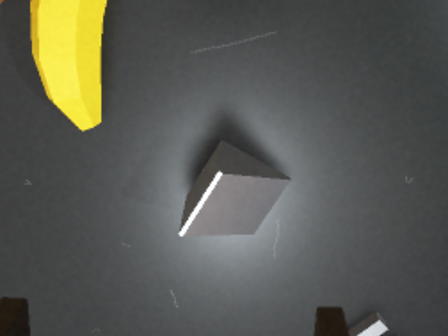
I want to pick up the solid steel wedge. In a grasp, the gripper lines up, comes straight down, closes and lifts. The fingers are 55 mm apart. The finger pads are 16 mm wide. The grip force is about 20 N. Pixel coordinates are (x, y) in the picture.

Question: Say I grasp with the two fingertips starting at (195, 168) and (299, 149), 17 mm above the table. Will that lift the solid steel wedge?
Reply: No.
